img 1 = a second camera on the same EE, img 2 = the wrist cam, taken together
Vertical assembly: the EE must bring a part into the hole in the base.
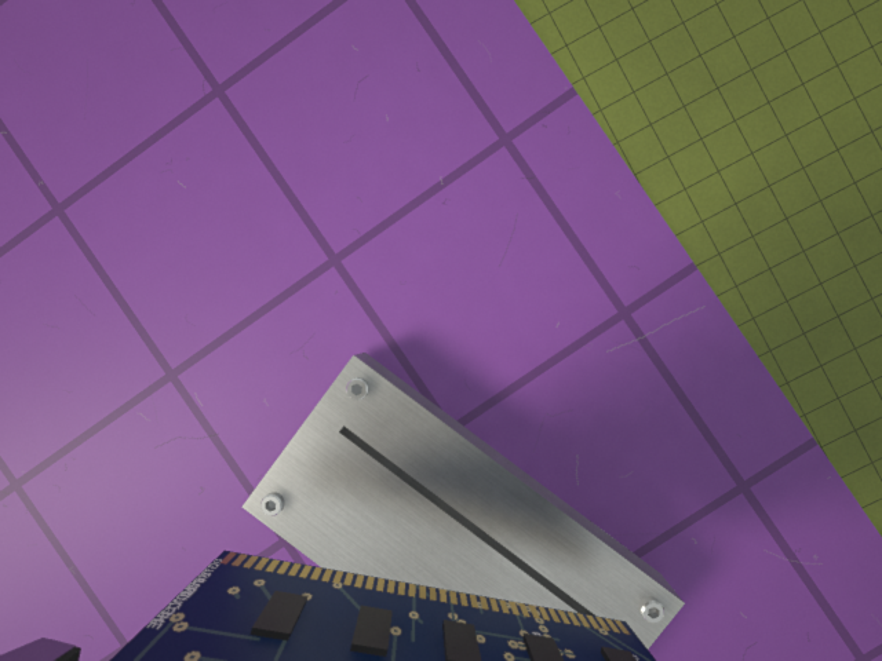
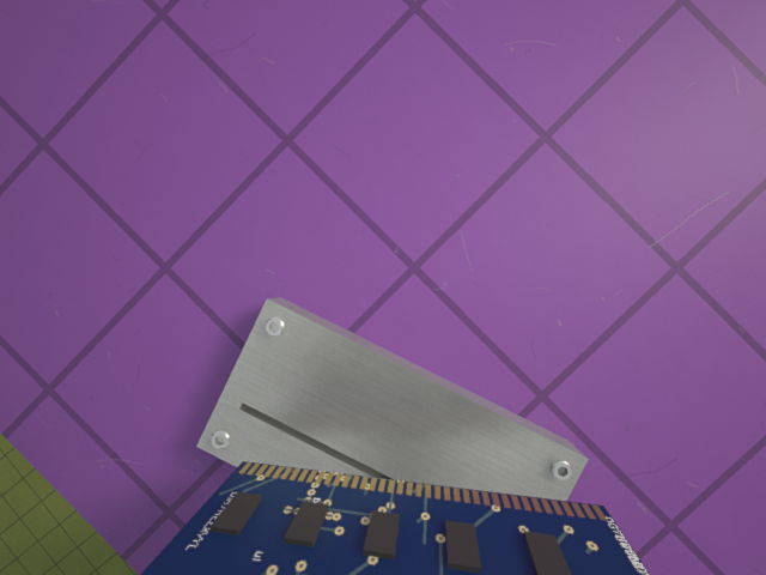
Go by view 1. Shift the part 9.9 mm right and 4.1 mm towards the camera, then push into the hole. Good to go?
No. Swing the part's back end 7 degrees left and 5 degrees away from the camera, pivoting on its leading end. Roll it 24 degrees clockwise, as seen from its back end. Then make that move, and guide it straight in.
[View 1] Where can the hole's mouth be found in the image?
[480, 533]
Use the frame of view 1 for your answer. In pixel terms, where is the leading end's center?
[431, 590]
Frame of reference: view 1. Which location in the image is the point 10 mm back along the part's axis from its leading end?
[433, 629]
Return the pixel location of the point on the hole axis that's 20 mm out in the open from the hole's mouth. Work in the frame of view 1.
[485, 600]
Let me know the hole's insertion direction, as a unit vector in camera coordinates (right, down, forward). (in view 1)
[0.03, -0.02, 1.00]
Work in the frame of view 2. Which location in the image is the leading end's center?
[409, 484]
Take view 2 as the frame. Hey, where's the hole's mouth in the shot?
[374, 473]
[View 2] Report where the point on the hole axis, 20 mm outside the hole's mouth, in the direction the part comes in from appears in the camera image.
[365, 534]
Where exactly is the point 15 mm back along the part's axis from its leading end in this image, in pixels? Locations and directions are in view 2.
[403, 548]
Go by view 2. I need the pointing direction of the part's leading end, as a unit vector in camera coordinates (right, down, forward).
[0.13, -0.13, 0.98]
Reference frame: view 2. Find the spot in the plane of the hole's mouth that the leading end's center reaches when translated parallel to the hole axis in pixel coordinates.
[408, 453]
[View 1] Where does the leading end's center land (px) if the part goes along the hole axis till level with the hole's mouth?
[436, 549]
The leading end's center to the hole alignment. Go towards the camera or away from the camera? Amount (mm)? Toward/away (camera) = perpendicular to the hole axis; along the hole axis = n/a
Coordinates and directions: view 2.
away, 6.2 mm
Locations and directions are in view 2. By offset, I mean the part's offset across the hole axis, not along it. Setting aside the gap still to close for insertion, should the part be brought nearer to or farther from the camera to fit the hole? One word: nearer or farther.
farther
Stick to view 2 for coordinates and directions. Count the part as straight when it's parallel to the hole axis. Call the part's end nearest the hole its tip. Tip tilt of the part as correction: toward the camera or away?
As correction, the tip should be tilted 7° away from the camera.
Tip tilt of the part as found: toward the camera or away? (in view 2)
As found, the tip is tilted 7° toward the camera.
